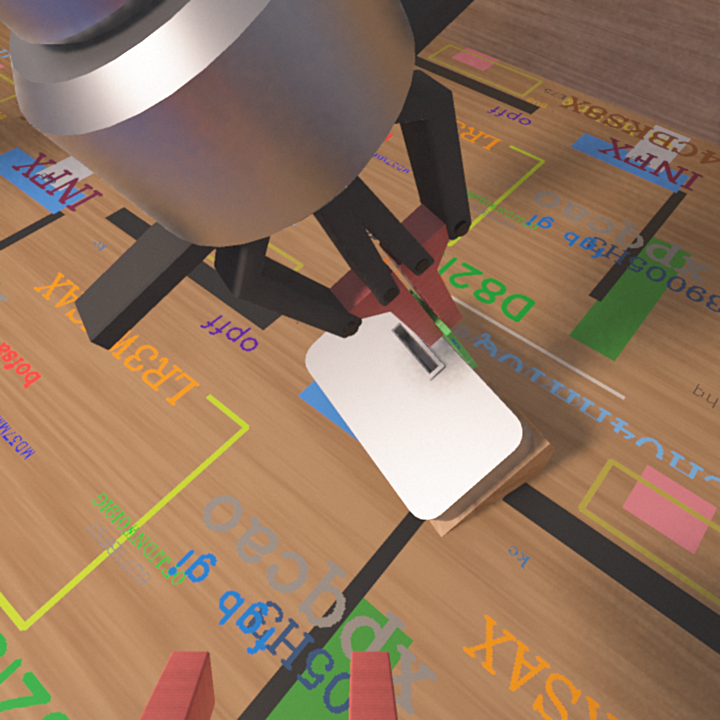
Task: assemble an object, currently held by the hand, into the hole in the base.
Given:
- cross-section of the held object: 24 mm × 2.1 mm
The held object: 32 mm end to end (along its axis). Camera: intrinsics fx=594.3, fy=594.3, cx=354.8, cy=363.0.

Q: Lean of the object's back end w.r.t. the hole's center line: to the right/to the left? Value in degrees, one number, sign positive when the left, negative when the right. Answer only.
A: -0.2

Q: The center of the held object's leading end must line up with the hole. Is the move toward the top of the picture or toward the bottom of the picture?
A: Up

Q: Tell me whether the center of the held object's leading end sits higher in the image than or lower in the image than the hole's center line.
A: Lower

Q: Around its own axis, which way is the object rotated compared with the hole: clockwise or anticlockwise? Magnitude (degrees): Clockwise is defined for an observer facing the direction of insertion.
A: 0.0 degrees

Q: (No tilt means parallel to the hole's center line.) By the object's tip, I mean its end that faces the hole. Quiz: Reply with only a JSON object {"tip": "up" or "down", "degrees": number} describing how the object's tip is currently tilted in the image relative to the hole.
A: {"tip": "down", "degrees": 5.5}

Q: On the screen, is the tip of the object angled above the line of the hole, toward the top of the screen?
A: No

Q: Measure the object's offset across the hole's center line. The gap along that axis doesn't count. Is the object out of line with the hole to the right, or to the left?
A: right
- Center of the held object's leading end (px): x=456, y=346
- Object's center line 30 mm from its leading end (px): x=429, y=313
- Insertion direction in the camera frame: [0.45, 0.27, 0.85]
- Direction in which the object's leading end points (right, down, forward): [0.44, 0.36, 0.82]
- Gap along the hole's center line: 7 mm
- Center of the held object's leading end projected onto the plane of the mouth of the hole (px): x=461, y=352
